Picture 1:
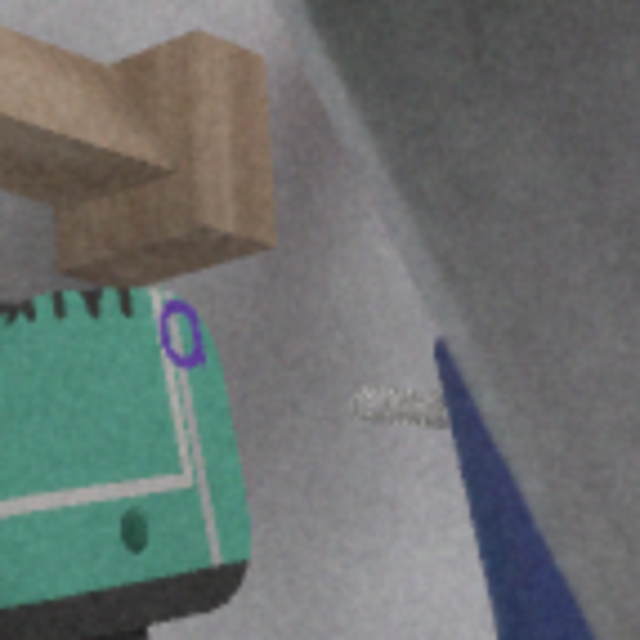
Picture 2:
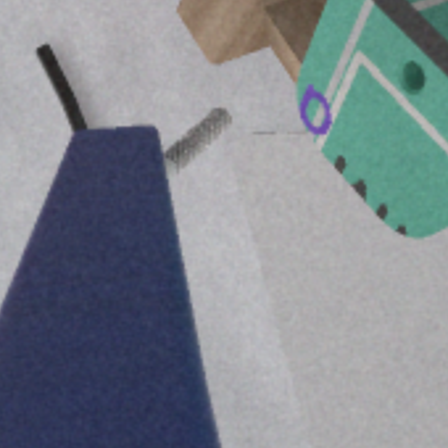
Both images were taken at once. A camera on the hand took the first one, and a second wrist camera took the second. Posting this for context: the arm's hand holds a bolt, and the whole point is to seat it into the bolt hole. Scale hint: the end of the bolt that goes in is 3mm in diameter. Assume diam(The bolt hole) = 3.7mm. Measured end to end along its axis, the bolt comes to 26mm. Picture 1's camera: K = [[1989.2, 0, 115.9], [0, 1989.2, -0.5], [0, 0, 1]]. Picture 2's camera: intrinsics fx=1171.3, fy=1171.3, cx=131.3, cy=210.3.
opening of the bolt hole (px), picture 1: (138, 531)
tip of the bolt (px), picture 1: (364, 404)
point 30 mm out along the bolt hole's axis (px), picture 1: (416, 478)
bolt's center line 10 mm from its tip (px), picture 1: (431, 409)
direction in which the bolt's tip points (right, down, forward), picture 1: [-0.44, 0.14, 0.89]
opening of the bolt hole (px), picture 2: (411, 76)
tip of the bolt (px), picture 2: (222, 117)
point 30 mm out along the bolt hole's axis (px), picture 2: (213, 156)
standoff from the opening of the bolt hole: 20.4 mm
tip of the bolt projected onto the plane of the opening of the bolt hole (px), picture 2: (347, 69)
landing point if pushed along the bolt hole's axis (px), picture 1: (187, 443)

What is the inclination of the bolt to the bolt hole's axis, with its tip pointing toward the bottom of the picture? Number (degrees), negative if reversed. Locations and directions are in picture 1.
-10

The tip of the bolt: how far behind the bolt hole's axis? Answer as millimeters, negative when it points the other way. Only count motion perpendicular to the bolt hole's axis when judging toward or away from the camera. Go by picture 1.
9.1

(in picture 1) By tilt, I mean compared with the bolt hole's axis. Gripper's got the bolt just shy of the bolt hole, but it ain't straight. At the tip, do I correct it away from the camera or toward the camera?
Toward

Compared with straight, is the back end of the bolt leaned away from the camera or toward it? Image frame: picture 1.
Toward the camera
